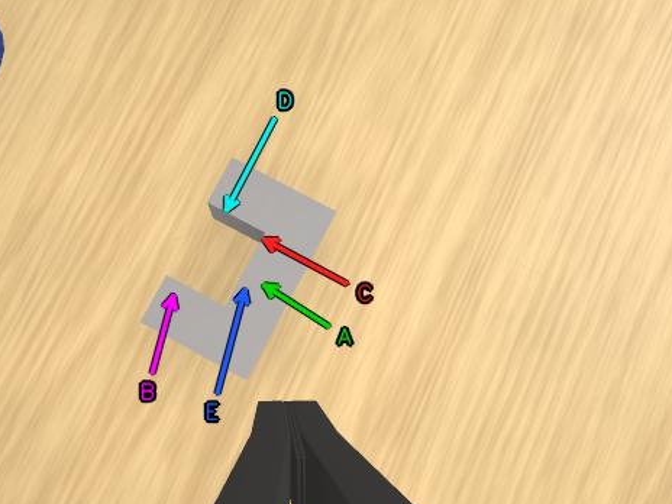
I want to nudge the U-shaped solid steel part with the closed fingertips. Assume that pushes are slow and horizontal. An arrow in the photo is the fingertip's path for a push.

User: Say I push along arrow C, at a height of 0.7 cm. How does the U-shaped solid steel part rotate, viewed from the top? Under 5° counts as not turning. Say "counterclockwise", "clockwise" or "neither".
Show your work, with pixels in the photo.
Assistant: The push goes from (346, 283) to (264, 239).
In the photo, it goes mostly left.
The center of mass is at (247, 274).
The push's line passes above the center of mass.
Pushing left, above the center of mass, turns it counterclockwise.
Answer: counterclockwise
